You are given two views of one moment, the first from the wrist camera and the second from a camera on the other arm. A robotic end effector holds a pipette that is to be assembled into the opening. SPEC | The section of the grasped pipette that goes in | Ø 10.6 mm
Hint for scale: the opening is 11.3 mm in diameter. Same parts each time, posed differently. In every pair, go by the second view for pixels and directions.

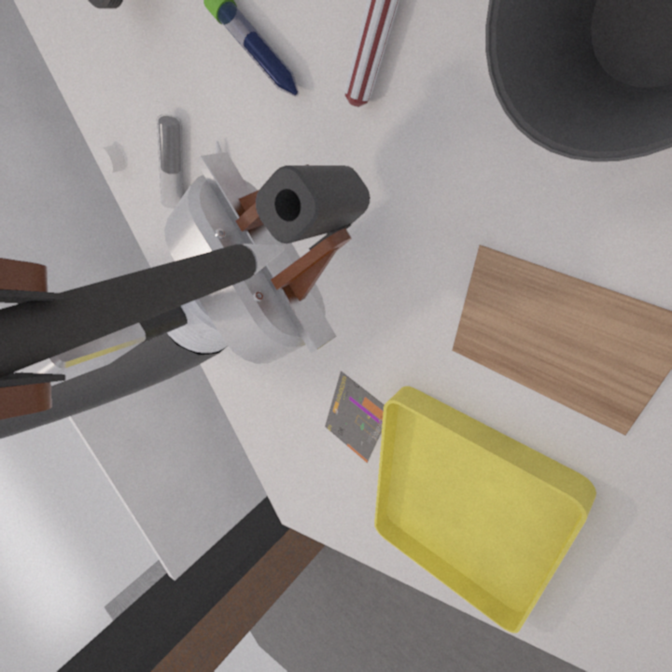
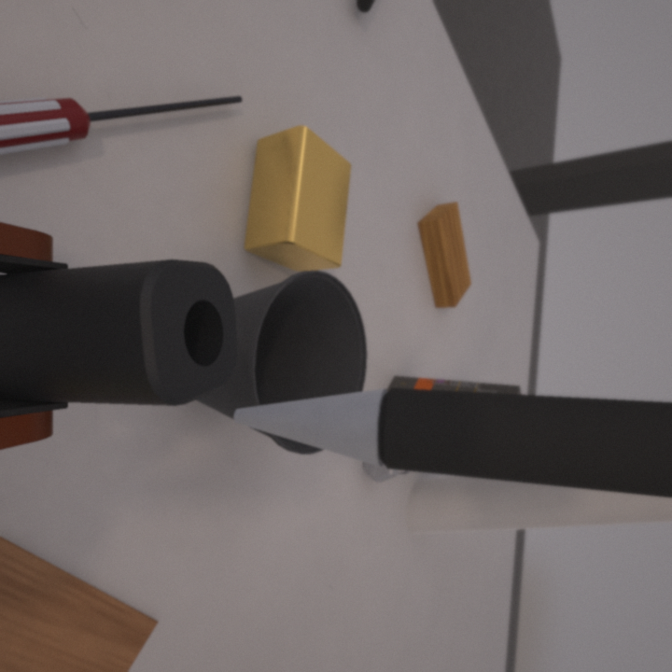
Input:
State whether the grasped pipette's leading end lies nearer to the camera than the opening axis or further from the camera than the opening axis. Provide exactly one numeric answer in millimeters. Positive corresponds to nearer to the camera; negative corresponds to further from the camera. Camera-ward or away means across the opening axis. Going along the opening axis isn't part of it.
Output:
+4
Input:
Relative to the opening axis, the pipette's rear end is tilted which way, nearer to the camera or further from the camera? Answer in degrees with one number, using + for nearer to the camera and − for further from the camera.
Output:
-2
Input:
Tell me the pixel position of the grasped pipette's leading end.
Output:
[237, 415]
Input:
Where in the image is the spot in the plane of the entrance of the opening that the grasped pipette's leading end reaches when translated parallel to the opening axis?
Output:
[187, 413]

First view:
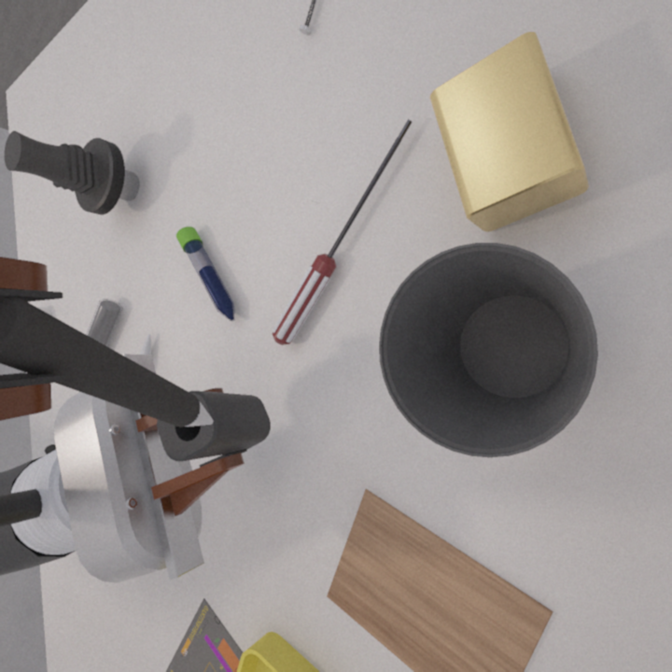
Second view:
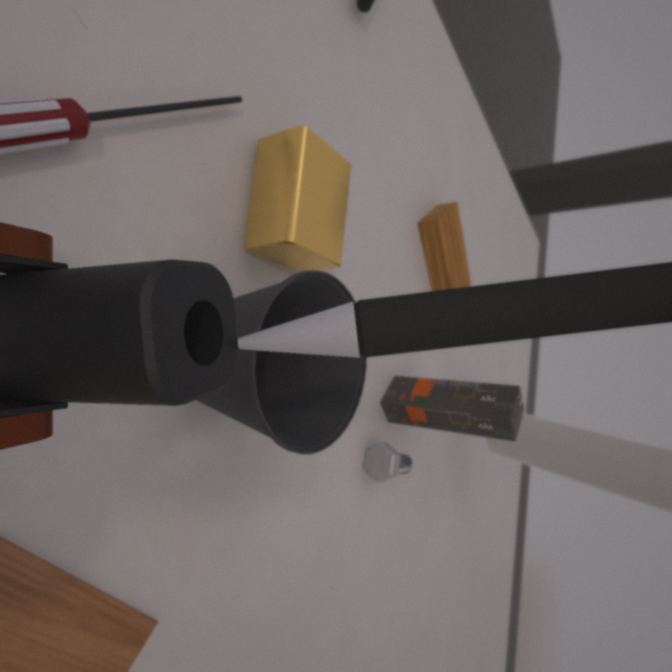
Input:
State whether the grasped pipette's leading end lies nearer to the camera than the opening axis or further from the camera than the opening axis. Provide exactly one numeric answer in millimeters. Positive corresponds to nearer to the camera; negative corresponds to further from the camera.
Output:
-10
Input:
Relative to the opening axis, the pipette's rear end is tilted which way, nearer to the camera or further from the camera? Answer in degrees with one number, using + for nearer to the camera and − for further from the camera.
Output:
-15
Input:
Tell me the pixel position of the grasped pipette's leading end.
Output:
[239, 343]
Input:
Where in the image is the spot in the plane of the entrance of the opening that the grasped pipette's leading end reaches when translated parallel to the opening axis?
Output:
[236, 343]
